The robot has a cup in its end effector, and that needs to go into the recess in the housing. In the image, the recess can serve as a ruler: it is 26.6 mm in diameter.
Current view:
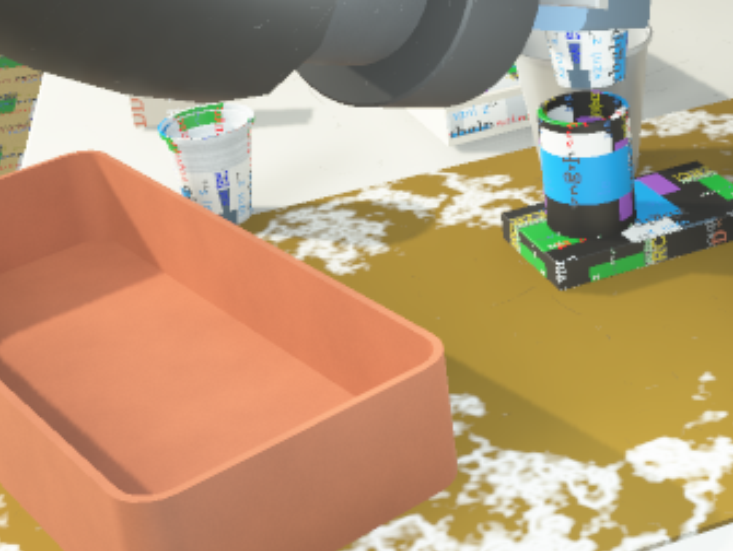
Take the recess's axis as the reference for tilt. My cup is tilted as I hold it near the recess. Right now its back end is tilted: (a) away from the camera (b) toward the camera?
a

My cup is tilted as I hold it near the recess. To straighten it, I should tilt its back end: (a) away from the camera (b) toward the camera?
b

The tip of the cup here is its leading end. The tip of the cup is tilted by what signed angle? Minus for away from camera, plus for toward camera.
+4.9°

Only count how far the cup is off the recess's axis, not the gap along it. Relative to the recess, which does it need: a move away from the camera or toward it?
toward

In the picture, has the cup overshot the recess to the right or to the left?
It has overshot to the right.
